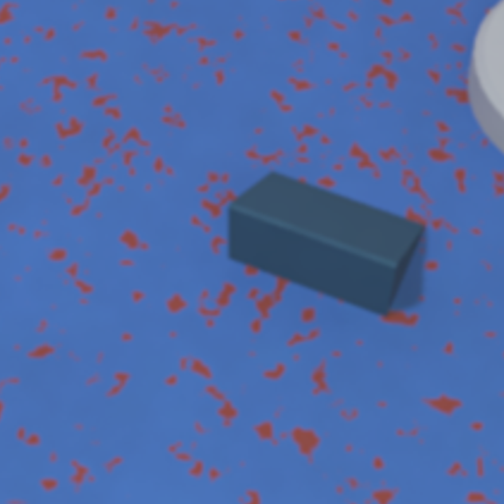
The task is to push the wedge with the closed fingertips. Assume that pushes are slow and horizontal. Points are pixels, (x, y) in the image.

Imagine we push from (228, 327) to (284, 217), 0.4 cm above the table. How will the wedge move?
It slides, and turns clockwise by about 50° (seen from above).
